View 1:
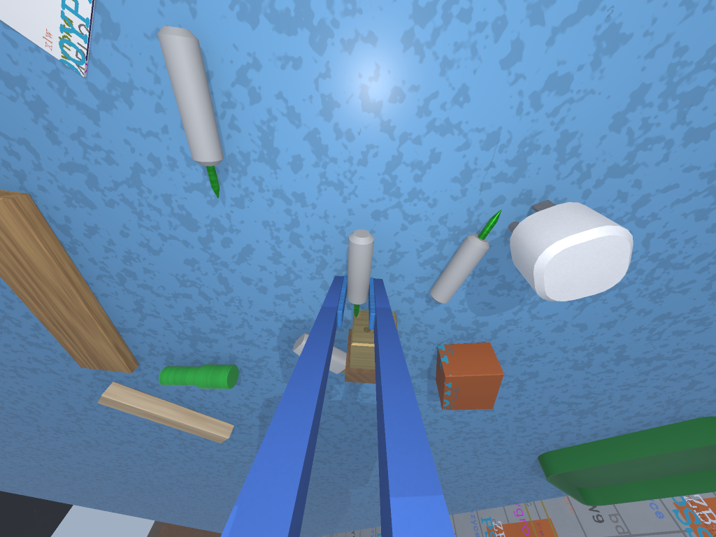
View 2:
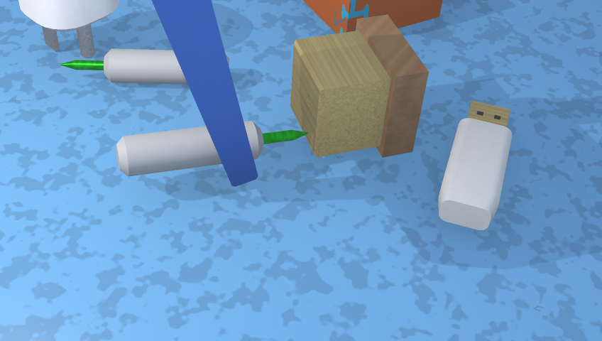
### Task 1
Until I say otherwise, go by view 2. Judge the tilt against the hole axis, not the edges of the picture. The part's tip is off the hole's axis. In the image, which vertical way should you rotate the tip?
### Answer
Up

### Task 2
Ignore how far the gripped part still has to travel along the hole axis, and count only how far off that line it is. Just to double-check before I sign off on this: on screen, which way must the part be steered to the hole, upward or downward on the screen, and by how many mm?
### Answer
Upward, 8.8 mm

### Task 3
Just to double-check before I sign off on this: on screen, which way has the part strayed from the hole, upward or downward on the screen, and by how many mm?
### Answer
Downward, 8.8 mm

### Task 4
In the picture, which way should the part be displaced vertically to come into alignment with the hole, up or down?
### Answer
Up
